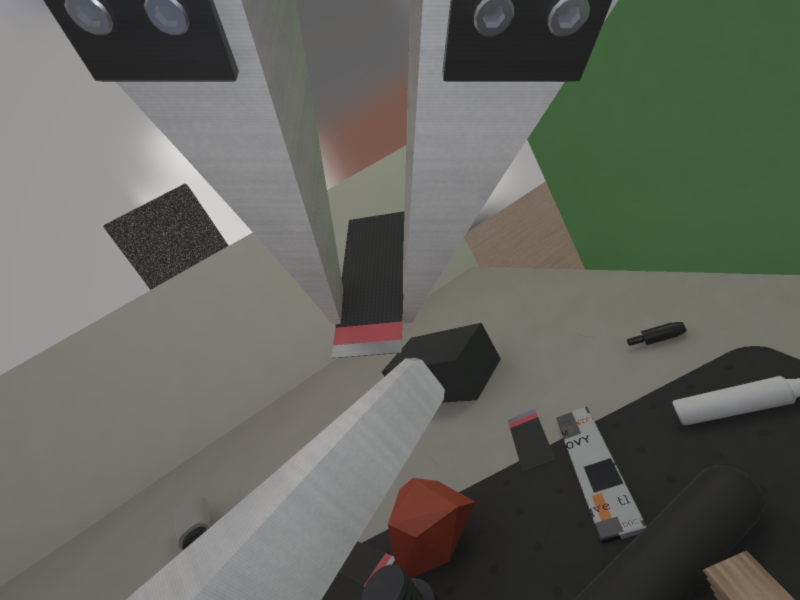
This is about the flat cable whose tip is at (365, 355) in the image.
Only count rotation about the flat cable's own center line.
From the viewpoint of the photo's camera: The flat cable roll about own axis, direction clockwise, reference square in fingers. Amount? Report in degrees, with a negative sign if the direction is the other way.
-15
